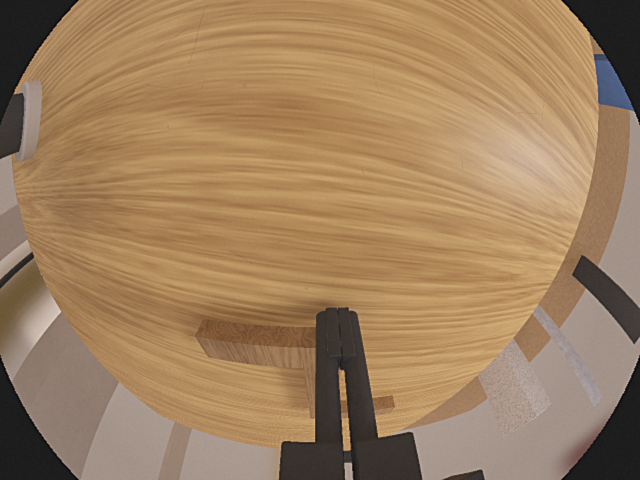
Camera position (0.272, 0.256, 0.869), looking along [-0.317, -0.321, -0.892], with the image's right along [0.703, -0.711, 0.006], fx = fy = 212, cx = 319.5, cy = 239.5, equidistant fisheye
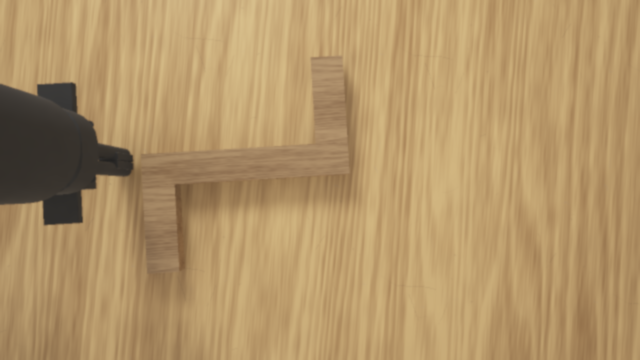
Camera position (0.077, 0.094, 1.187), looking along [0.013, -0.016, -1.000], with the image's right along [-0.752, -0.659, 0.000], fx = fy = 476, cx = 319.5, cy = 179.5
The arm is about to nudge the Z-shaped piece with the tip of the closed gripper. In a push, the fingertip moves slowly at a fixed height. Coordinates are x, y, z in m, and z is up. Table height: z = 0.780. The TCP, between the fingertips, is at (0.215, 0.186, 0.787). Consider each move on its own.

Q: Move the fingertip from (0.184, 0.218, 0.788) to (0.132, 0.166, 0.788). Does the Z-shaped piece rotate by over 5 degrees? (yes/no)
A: yes

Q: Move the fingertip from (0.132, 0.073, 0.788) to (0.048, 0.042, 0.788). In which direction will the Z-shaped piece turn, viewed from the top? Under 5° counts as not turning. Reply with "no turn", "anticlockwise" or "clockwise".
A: clockwise

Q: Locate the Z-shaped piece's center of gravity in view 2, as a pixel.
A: (246, 164)

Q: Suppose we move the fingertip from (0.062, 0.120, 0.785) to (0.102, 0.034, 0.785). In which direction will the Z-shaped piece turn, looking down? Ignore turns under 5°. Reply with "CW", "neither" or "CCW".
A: CCW

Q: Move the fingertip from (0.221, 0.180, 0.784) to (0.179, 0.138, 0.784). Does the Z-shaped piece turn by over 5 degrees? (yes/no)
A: no
